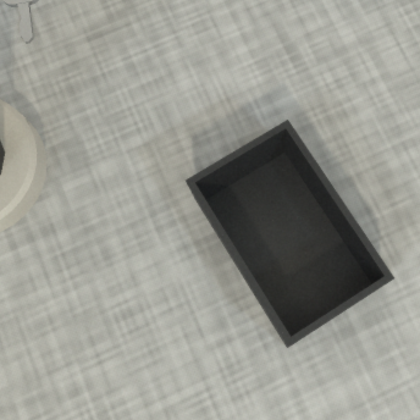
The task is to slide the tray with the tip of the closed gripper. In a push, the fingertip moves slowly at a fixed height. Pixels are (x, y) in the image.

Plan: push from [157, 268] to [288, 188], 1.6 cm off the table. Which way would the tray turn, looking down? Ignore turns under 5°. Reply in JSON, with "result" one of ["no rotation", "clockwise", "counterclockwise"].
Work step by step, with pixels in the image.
In the image, it goes mostly right.
The center of mass is at [287, 237].
The push's line passes above the center of mass.
Pushing right, above the center of mass, turns it clockwise.
Answer: {"result": "clockwise"}
